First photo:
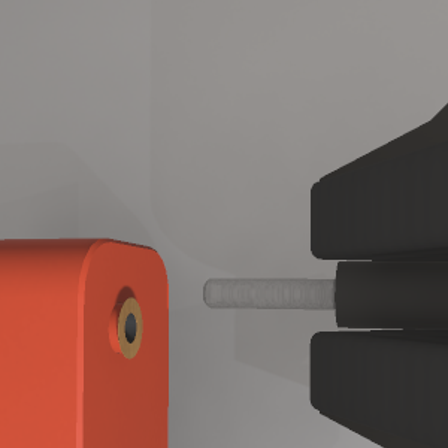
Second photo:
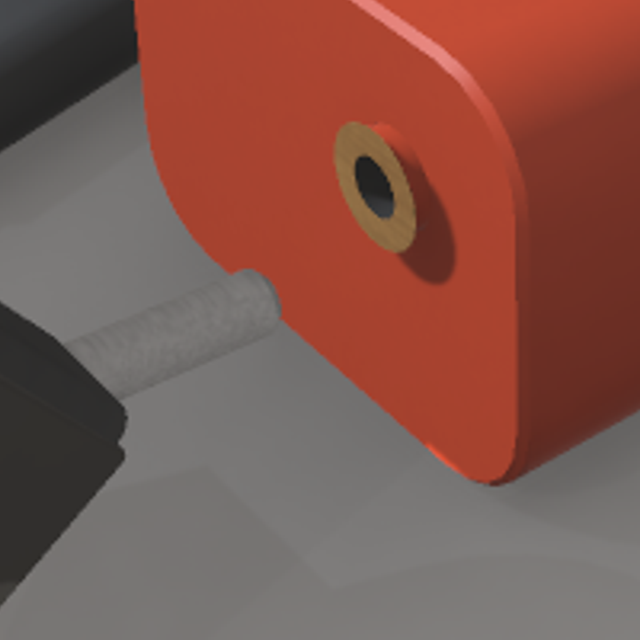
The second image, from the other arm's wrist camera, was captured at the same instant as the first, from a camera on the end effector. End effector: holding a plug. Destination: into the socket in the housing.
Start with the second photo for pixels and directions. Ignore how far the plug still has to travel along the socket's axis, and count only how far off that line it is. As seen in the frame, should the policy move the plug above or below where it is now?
Above
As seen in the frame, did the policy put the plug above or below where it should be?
Below
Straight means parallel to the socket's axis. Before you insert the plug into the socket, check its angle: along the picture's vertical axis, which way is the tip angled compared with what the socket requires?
Down
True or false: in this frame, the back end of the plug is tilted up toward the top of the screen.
True
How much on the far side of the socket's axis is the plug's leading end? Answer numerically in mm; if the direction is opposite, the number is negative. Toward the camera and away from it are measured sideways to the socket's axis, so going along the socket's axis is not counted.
-3.6
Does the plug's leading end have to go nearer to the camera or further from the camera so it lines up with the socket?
further
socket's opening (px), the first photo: (130, 328)
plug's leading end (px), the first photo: (206, 293)
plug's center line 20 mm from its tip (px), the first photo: (354, 294)
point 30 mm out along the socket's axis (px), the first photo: (349, 331)
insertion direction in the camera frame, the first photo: [-0.98, 0.00, 0.18]
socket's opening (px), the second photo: (374, 187)
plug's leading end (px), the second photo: (267, 297)
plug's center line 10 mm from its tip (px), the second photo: (107, 365)
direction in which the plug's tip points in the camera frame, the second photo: [0.74, -0.29, 0.61]
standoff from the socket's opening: 10.7 mm
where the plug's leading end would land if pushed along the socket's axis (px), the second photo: (422, 225)
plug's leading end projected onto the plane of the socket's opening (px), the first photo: (131, 292)
